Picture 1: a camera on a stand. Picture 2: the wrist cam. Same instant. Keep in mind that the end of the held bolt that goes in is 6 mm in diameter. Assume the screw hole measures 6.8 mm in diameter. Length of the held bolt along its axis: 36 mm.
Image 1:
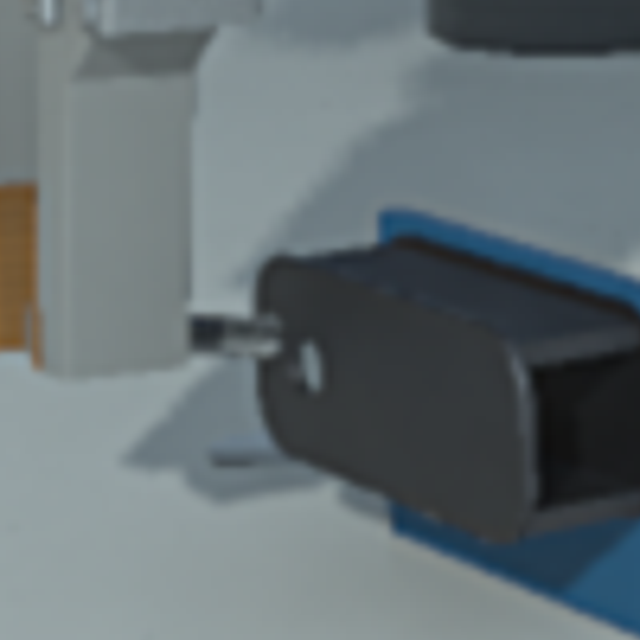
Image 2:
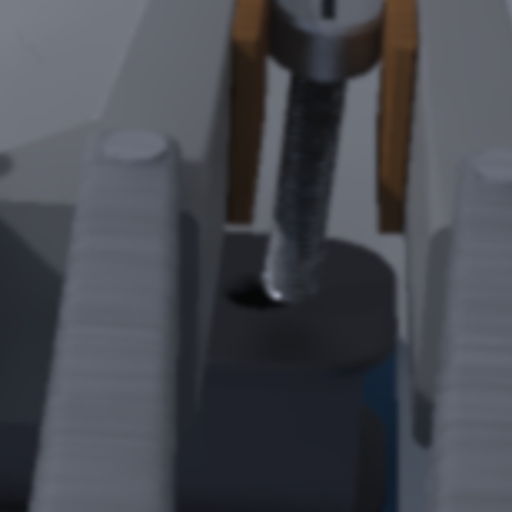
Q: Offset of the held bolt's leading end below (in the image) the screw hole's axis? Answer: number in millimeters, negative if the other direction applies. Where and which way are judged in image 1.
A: -5
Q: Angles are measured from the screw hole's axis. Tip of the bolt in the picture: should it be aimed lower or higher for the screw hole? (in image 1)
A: higher
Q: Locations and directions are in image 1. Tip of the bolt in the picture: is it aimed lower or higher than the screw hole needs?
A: lower
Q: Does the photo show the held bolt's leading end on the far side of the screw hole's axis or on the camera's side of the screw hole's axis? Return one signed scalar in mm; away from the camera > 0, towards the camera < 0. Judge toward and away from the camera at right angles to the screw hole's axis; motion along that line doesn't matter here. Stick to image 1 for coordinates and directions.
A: 2
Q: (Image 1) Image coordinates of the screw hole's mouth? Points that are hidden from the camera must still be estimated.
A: (305, 367)
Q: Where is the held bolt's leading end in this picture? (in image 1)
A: (271, 337)
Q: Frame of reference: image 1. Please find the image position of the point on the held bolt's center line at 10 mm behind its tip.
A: (207, 334)
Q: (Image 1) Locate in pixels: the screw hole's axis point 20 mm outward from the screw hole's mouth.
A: (180, 389)
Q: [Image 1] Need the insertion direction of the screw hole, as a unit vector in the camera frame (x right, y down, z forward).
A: [0.87, -0.14, 0.47]
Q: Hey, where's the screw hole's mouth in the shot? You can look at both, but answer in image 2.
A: (259, 291)
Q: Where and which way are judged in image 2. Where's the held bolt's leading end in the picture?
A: (291, 285)
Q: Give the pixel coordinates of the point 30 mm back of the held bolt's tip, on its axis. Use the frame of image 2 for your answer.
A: (322, 49)
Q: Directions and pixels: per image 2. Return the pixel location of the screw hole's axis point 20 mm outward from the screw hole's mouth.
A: (266, 125)
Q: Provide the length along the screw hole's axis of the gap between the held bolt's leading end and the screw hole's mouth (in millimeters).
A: 3 mm
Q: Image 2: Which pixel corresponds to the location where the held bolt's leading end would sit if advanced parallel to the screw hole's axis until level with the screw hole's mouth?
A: (289, 312)
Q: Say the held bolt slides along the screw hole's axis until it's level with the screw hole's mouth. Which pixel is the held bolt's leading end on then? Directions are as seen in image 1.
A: (291, 334)
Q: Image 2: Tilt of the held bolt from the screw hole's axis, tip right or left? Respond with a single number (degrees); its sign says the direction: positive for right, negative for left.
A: -3.5
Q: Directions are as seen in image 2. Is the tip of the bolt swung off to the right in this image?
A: No.
